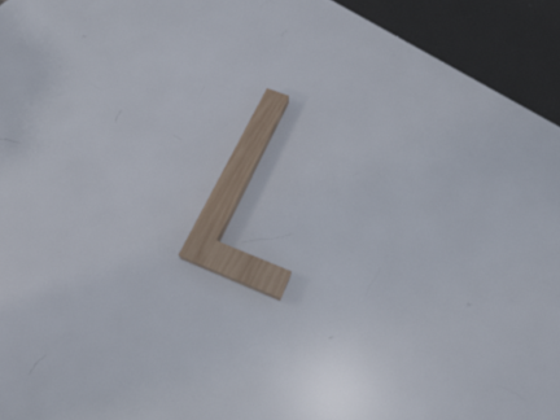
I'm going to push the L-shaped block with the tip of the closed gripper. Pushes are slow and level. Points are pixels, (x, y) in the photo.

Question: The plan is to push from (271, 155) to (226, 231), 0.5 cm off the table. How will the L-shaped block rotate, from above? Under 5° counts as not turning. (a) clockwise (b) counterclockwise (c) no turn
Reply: c
